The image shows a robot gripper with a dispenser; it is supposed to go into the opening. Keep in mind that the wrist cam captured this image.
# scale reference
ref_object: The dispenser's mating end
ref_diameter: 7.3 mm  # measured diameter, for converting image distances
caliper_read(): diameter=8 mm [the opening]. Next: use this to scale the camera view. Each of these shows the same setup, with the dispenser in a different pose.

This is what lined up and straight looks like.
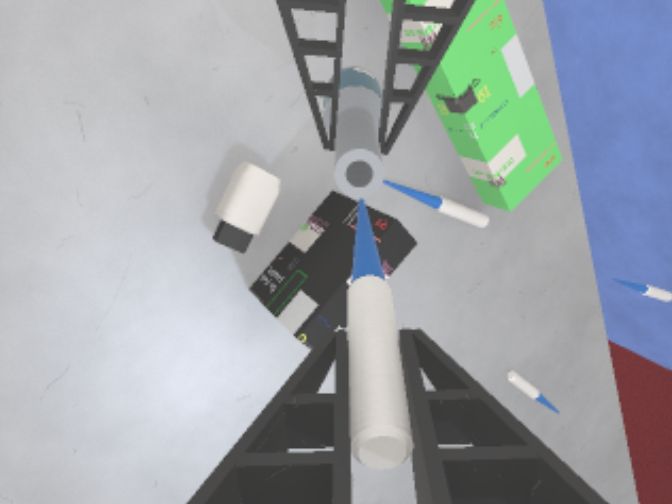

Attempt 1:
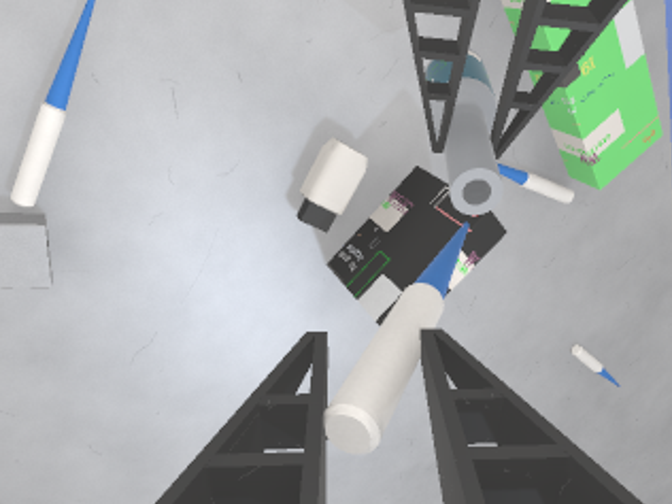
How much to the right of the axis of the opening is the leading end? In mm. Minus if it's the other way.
-4.1

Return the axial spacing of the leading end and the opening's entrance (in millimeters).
16.7 mm
